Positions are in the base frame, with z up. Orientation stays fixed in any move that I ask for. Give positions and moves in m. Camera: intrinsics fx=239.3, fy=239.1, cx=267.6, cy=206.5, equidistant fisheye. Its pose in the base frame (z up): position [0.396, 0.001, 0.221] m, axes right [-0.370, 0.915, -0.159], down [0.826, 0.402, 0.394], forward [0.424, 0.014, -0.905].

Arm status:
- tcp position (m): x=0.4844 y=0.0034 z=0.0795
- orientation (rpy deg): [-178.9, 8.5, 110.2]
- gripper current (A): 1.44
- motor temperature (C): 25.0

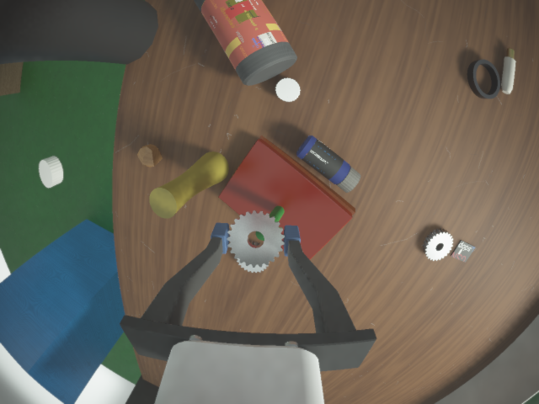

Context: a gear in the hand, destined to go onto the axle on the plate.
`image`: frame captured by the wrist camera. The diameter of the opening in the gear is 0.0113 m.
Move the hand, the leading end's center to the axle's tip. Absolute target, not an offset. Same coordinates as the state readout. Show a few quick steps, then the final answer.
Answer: Now at x=0.4844 y=0.0034 z=0.0795
Move by x=0.0003 y=0.0030 z=-0.0075
x: 0.4844 + 0.0003 = 0.4847
y: 0.0034 + 0.0030 = 0.0064
z: 0.0795 - 0.0075 = 0.0720
So: x=0.4847 y=0.0064 z=0.0720
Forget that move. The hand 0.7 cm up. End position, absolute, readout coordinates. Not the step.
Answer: x=0.4844 y=0.0034 z=0.0865
